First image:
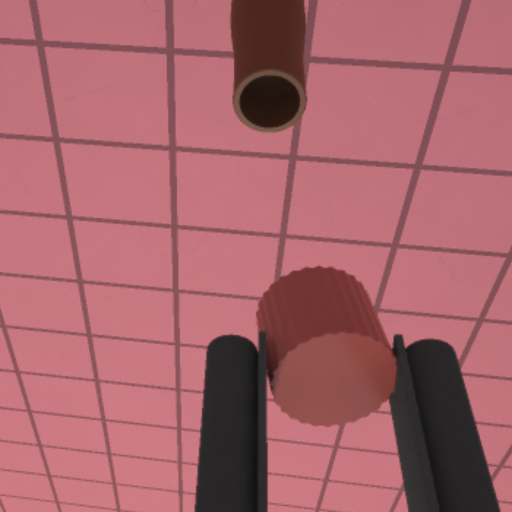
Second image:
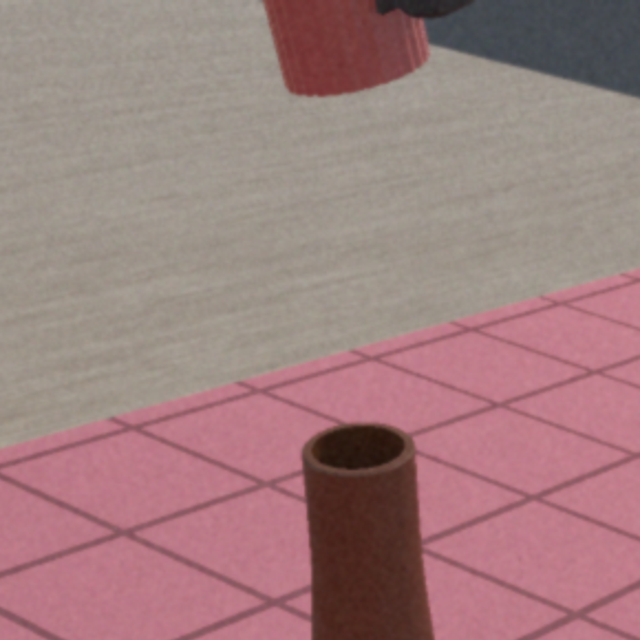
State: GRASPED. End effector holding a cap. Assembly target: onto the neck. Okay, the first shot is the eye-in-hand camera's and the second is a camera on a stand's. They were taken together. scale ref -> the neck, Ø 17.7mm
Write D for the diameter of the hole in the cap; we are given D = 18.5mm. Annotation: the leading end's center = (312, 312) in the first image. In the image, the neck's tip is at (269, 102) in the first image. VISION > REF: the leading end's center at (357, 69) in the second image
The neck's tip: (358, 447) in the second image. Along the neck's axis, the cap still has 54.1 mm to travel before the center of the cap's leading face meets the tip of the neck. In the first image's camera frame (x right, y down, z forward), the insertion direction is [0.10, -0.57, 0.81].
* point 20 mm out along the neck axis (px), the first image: (270, 147)
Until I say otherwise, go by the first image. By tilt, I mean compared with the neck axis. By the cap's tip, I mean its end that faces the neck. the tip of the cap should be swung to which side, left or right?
right
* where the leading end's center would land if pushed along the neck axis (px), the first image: (300, 157)
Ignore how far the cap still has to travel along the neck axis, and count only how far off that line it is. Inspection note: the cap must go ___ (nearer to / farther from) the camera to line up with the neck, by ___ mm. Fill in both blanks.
Nearer to, 16.5 mm
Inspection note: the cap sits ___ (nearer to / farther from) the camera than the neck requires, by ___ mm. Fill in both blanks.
Farther from, 16.5 mm
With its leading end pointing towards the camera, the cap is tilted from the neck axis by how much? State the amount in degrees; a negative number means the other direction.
-4
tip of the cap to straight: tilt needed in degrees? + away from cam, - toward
-4°
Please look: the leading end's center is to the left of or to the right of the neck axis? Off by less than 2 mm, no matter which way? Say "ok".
right
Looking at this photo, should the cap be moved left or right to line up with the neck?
It should be moved left.
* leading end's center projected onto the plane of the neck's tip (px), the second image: (380, 395)
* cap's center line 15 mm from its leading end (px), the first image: (330, 367)
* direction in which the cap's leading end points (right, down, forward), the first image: [-0.03, -0.49, 0.87]
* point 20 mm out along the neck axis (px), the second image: (349, 329)
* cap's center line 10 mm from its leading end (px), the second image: (341, 4)
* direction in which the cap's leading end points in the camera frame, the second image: [0.20, 0.85, 0.49]
